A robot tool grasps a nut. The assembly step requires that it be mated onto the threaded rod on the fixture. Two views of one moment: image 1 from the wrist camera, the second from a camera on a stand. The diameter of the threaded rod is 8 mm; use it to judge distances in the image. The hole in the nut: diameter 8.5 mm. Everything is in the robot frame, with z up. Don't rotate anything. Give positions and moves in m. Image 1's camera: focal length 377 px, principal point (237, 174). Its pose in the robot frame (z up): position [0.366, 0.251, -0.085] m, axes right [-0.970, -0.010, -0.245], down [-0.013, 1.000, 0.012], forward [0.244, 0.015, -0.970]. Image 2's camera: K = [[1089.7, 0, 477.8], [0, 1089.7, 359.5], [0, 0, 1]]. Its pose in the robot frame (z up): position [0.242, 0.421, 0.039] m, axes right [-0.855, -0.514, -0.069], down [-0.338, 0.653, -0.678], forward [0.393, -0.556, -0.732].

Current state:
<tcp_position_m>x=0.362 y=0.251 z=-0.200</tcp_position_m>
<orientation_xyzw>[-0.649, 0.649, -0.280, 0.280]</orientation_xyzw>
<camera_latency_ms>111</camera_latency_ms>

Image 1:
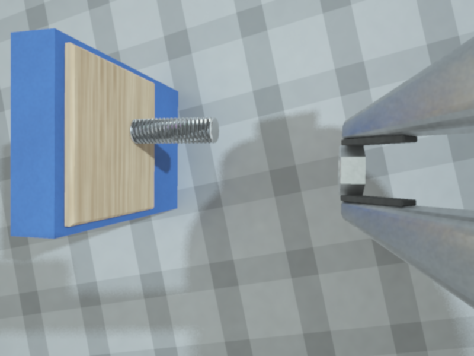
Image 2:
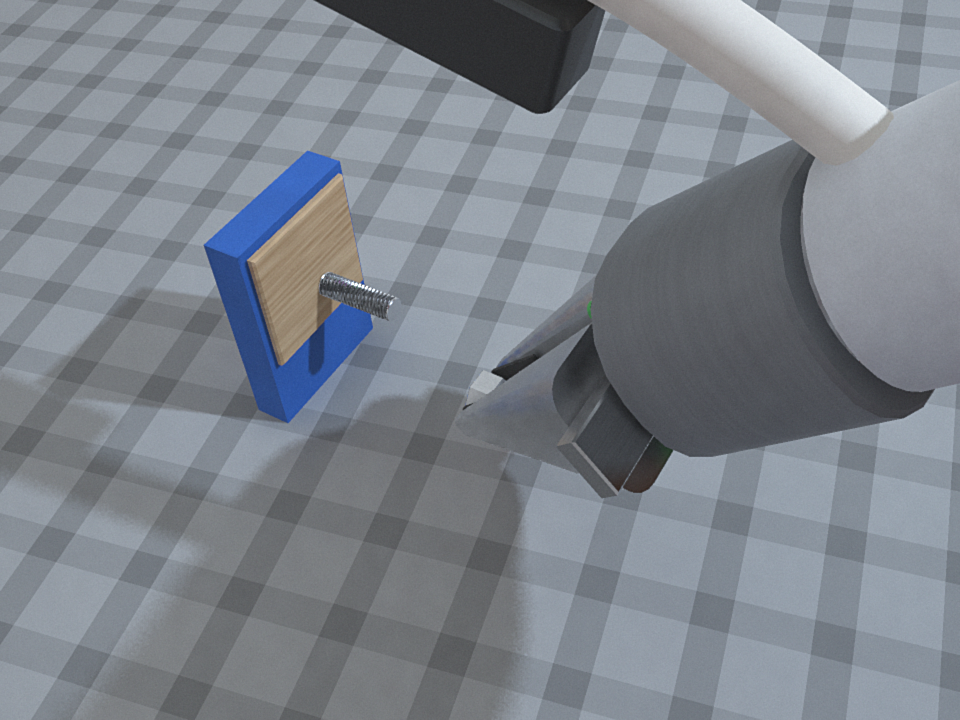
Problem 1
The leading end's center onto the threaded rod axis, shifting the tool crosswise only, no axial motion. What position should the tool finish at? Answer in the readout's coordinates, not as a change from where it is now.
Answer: x=0.362 y=0.239 z=-0.192
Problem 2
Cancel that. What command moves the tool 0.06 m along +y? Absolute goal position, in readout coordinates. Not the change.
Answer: x=0.362 y=0.311 z=-0.200
